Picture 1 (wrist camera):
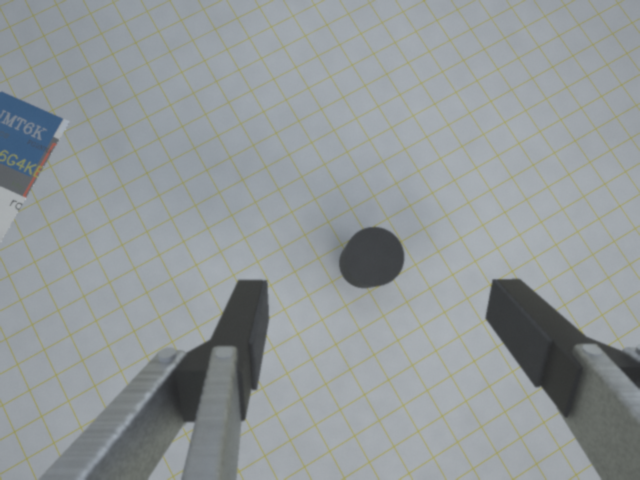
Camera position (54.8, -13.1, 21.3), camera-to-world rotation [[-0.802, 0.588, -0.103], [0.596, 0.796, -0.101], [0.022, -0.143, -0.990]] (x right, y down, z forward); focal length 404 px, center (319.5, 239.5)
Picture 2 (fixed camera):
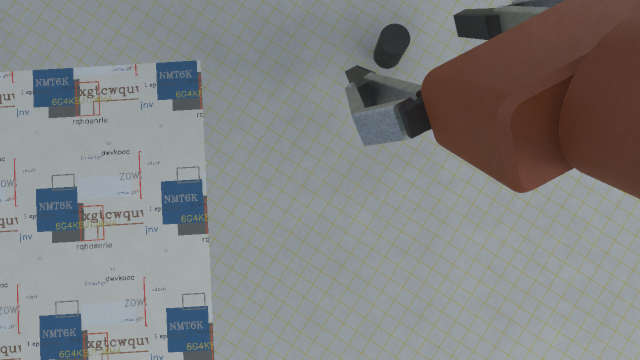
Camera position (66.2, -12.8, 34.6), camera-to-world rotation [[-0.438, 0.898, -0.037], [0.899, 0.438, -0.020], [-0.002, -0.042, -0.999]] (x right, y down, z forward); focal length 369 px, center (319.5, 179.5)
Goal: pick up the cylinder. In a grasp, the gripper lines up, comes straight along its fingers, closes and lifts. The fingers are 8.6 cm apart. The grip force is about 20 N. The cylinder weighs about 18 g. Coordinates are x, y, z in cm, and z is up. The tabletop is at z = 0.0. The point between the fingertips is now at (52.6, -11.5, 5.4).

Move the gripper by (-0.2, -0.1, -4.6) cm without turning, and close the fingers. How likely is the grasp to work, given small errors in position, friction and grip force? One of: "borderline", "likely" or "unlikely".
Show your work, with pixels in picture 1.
Open fingertips: (280, 295) and (451, 295)
Their height above the table: 0.8 cm
Way in: clear.
The fingers overlap it by 0.8 cm from their tips.
They meet a corner or a slope.
That's too steep for friction to hold.
Answer: unlikely

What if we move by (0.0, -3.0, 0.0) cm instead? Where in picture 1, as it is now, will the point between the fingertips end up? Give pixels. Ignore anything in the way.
(332, 238)

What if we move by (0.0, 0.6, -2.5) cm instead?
(378, 310)

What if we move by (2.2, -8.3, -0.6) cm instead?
(216, 170)
